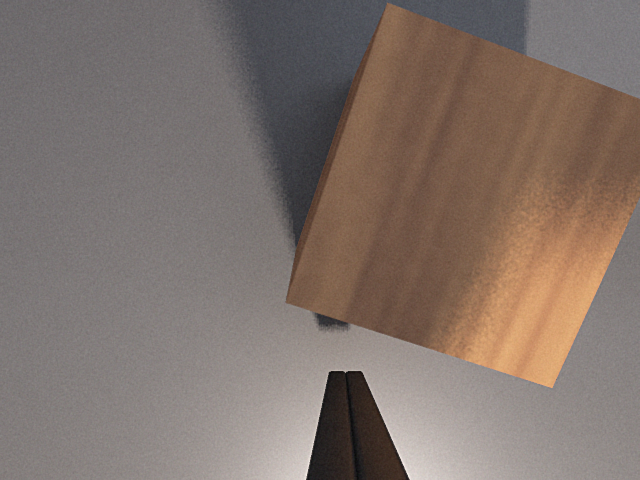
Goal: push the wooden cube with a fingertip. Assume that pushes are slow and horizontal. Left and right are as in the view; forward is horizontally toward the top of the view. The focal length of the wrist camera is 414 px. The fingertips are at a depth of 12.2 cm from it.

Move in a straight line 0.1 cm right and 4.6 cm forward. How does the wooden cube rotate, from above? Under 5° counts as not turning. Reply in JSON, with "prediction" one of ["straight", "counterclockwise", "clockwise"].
{"prediction": "clockwise"}
